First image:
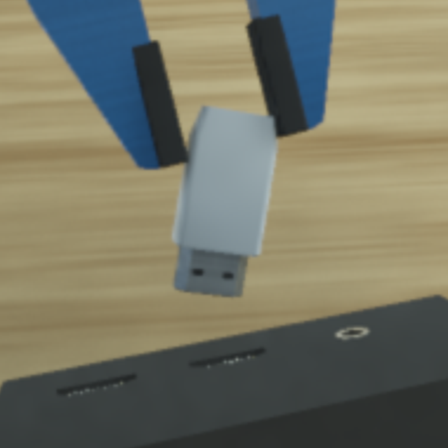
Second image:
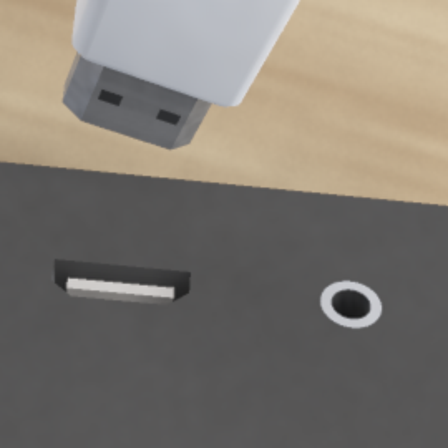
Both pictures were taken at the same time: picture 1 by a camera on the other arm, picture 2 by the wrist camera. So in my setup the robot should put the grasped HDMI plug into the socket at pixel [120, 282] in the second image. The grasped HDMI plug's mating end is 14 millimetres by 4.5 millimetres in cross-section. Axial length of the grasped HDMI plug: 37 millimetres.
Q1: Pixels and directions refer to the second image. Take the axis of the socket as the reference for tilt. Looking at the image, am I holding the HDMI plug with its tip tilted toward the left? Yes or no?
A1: Yes
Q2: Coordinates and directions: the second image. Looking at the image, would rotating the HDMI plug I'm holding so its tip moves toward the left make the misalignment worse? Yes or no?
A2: Yes
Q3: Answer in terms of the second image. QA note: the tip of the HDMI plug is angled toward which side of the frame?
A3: Left
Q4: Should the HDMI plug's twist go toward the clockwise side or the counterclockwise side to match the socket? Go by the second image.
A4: clockwise
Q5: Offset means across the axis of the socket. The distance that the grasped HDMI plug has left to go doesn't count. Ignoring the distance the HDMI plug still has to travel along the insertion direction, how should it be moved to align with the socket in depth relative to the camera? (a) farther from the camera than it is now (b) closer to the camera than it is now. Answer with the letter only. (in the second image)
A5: b
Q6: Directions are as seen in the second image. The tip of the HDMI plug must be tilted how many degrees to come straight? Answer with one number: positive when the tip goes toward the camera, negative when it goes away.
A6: +4°
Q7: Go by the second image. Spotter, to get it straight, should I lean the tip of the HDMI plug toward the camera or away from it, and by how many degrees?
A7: Toward the camera, 4°
